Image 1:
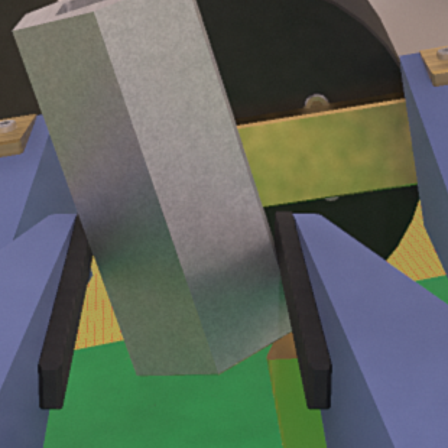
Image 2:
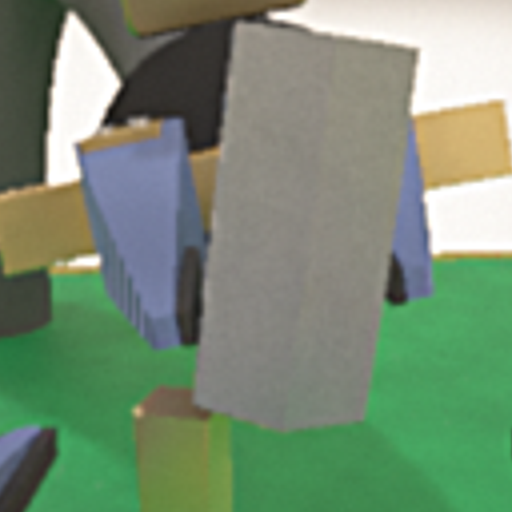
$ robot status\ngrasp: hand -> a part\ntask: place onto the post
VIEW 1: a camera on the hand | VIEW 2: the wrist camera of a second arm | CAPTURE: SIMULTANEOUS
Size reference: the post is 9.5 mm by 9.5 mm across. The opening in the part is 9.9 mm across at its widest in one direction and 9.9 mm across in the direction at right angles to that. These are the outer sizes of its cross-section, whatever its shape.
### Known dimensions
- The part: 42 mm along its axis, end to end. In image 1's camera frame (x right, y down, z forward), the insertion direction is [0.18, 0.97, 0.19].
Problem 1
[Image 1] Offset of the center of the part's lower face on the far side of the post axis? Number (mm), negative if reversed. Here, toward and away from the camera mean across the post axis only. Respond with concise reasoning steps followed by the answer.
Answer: Image 1: lower end at (216, 332), post at (313, 339)
Image 2: lower end at (276, 397), post at (182, 402)
Let g be the gap along the axis, d the offset away from image 1's camera, and s the offset to the right in image 1
s ≈ -11.0 mm
In image 1 it looks 2.5 mm out along the axis: 0.91 g + 0.41 d + 0.02 s = 2.5
In image 2 it looks 0.1 mm out along the axis: 0.93 g - 0.37 d + 0.01 s = 0.1
Solving: g = 1.5 mm, d = 3.3 mm
Answer: 3.3
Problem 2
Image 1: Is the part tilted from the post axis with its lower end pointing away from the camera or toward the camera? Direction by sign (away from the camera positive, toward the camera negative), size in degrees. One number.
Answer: 2
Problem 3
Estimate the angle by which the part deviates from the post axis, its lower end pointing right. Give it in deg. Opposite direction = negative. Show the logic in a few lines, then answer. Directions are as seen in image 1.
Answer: Lower end at (216, 332)
30 mm back along its center line: (136, 98)
If it were straight, that would be at (169, 88)
The difference has a component of 34.5 px left
At about 8.82 px/mm, that's 34.5 / 8.82 = 3.9 mm
Its top leans asin(3.9 / 30) = 7° that way, so its lower end points right
Answer: 7
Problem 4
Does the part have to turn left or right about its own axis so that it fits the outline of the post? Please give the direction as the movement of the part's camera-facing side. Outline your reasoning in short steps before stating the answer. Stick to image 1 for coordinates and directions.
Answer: Across its lower end, its midline runs from (139, 356) to (294, 309)
Matched to the post, that would run from (143, 345) to (293, 319)
So it's rolled about 16° right
Answer: left
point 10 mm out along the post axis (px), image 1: (299, 258)
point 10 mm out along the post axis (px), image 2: (179, 323)
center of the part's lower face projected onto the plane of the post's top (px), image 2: (276, 409)
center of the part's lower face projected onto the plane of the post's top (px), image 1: (218, 344)
